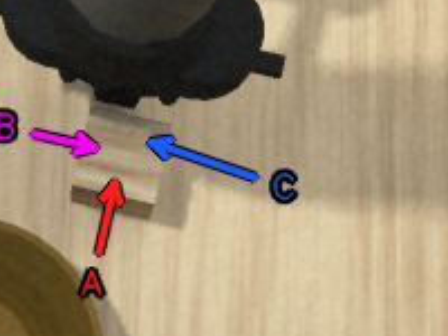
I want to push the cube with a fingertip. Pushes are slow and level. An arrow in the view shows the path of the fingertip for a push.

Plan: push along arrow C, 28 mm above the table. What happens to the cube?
It slides, and turns counterclockwise by about 15° (seen from above).

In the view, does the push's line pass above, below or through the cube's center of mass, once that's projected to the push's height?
Above it

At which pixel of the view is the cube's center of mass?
(120, 163)
